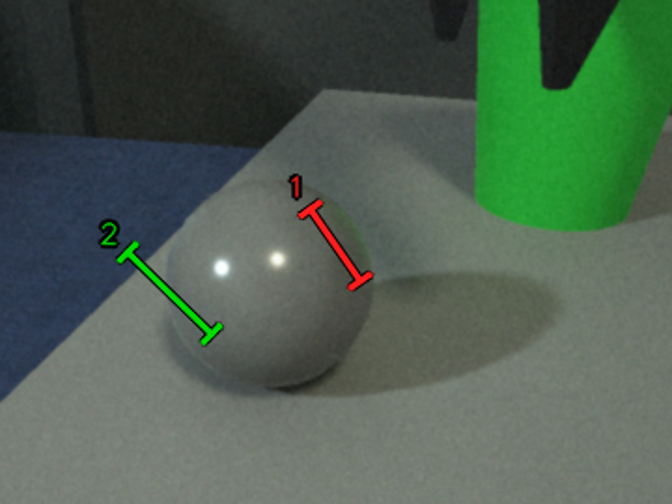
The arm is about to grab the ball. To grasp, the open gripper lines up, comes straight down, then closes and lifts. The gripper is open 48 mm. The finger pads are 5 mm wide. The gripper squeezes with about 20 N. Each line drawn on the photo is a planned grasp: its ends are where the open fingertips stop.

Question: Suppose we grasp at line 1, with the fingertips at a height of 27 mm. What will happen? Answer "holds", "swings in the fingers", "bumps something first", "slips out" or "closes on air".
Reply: bumps something first
